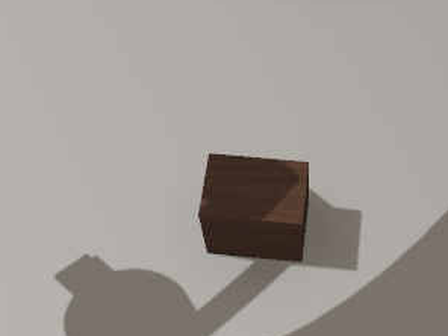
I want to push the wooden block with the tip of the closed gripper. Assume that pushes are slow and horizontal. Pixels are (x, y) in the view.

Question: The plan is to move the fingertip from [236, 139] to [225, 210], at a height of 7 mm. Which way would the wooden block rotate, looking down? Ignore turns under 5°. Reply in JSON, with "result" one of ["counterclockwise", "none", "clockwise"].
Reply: {"result": "counterclockwise"}
